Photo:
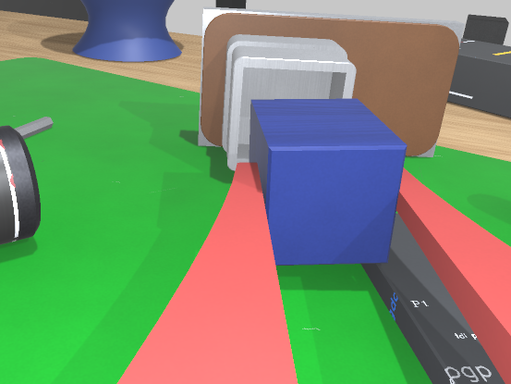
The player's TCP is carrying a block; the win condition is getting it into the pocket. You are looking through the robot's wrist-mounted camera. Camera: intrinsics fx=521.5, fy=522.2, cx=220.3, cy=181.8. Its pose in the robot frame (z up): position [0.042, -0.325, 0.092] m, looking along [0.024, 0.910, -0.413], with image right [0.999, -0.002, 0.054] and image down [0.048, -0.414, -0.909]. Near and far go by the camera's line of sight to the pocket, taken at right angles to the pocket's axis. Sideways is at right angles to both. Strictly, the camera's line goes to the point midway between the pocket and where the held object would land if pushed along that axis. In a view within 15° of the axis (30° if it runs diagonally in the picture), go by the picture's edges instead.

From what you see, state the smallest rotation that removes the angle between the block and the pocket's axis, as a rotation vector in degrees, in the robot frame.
[0, 0, -3]
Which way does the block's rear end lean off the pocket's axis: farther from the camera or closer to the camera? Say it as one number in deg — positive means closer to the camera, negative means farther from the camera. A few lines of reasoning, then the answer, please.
If it were straight, the block would be seen about 22° from end-on
It's seen about 24° from end-on
Its rear end leans 24 - 22 = 2° farther from the camera, so its leading end points closer to the camera
Final answer: -2
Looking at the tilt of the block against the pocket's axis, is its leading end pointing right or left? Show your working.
Leading end at (300, 148)
30 mm back along its center line: (318, 183)
If it were straight, that would be at (313, 183)
The difference has a component of 4.2 px right
At about 3.3 px/mm, that's 4.2 / 3.3 = 1.3 mm
Its rear end leans asin(1.3 / 30) = 2° that way, so its leading end points left
Final answer: left
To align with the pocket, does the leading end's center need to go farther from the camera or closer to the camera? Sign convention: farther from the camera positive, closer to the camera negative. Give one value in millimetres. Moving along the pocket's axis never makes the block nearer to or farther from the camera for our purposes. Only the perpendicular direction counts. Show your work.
Leading end at (300, 148), pocket at (289, 119)
Gap along the axis ≈ 25.5 mm
Pushed straight in, it lands at (291, 126)
Its miss has a component of 6.7 px farther from the camera
Scale that way ≈ 2.35 px/mm
Offset = 6.7 / 2.35 = 2.9 mm
Final answer: -2.9
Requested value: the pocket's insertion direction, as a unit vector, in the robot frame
[0.00, 1.00, 0.00]
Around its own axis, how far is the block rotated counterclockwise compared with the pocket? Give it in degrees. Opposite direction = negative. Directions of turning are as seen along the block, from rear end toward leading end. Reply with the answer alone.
3
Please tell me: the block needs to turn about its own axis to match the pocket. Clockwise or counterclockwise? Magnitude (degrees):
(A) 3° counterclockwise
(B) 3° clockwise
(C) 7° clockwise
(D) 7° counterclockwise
B
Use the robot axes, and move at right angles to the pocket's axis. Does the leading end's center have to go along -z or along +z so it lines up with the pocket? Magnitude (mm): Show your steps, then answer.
Move right ≈ 0.3 mm, along [0.89, 0.00, 0.45]
Move farther from the camera ≈ -2.8 mm, along [0.45, 0.00, -0.89]
z: 0.3 × 0.45 + -2.8 × -0.89 = 2.6 mm
Final answer: 2.6 mm +z
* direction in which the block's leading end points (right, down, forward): [-0.05, -0.41, 0.91]
